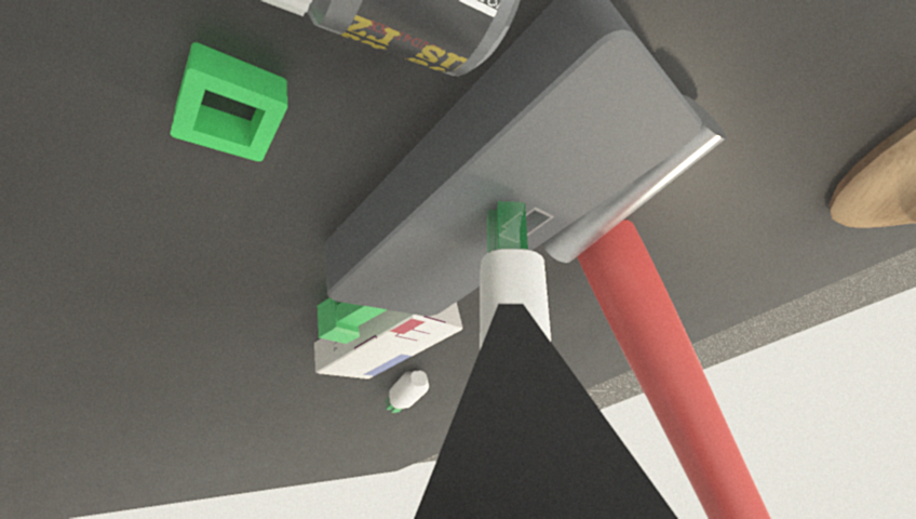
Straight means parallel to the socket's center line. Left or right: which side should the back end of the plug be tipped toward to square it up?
Right

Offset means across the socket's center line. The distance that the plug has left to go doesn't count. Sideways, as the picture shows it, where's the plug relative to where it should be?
Too far left

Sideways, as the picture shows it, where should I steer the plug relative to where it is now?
Further right

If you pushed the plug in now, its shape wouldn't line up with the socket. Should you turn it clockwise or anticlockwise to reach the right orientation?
Turn it clockwise.

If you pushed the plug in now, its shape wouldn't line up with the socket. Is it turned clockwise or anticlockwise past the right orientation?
It's turned anticlockwise past it.

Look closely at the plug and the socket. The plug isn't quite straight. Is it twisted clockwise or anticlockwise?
anticlockwise

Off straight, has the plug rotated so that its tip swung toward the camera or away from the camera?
Away from the camera

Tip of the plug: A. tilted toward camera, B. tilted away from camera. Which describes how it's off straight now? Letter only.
B

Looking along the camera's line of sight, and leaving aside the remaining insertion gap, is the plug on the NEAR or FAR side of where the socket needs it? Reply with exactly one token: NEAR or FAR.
NEAR
